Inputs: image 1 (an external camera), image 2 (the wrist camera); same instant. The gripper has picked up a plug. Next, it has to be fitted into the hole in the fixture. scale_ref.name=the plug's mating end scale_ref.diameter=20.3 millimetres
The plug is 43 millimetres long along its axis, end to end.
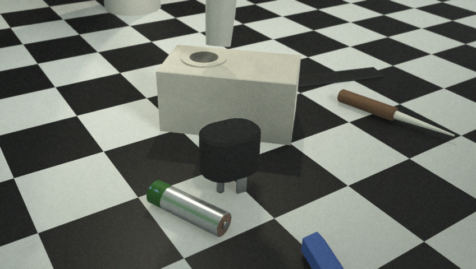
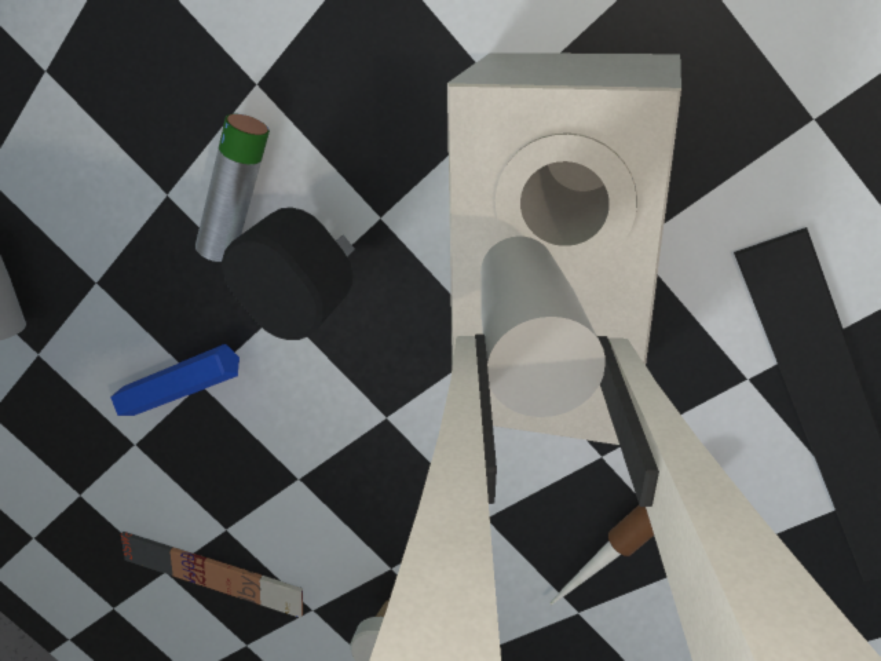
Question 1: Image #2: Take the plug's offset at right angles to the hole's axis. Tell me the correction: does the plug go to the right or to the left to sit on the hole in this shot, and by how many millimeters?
To the right, 4.1 millimeters
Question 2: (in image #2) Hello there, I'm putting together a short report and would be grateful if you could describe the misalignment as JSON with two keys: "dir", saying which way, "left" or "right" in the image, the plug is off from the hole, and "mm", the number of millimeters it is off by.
{"dir": "left", "mm": 4.1}
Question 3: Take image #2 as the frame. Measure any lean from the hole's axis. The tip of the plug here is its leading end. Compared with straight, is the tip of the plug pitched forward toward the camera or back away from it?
The tip is pitched back away from the camera.
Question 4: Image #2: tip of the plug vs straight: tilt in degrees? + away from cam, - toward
+5°
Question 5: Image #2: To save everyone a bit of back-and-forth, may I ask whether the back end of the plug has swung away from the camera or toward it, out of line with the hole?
Toward
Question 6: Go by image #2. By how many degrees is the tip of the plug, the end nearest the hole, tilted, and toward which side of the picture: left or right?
16° to the left
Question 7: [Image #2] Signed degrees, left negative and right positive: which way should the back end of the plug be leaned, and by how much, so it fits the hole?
-16°
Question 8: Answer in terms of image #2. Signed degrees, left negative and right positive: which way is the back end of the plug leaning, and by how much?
+16°
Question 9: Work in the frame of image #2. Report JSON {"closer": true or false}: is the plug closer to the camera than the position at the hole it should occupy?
{"closer": false}
